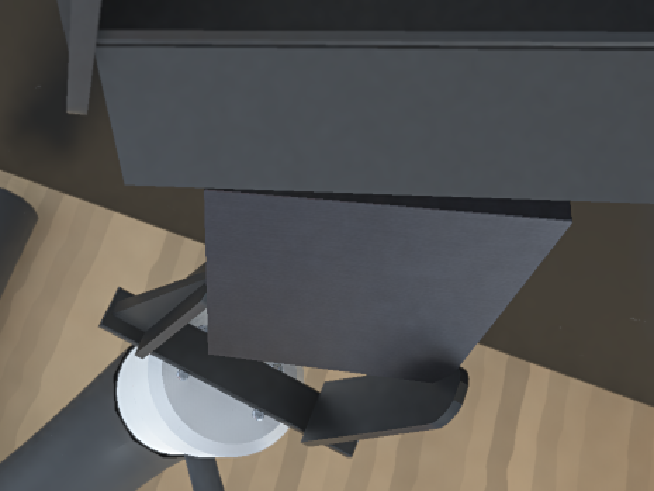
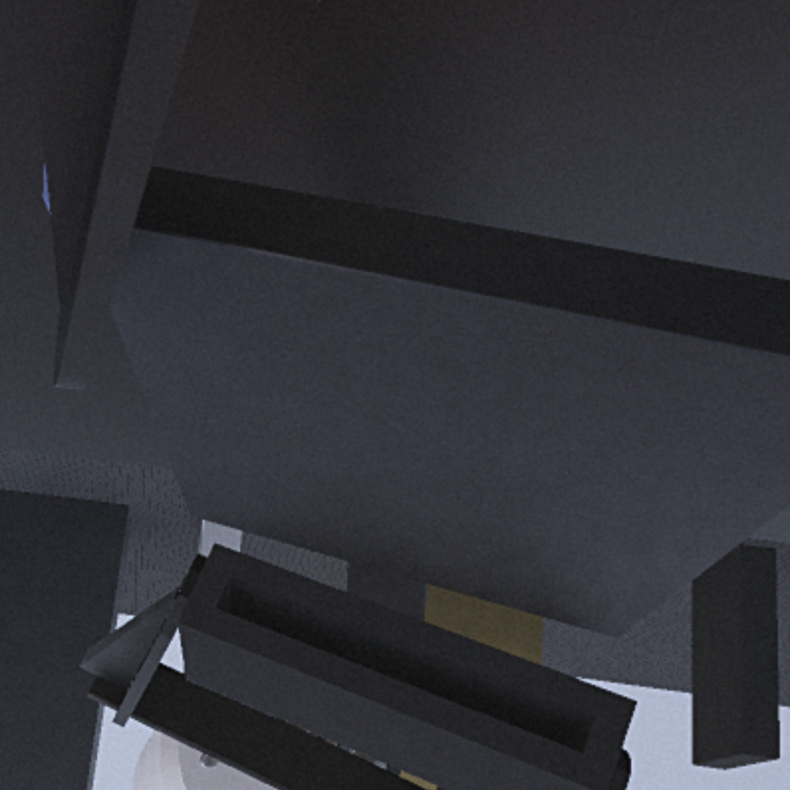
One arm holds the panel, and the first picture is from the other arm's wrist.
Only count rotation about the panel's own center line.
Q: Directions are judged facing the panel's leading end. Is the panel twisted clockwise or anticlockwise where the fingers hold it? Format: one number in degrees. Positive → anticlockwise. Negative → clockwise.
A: 15
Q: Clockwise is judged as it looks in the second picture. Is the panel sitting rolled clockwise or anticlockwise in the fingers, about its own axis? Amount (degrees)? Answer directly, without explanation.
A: clockwise, 15 degrees
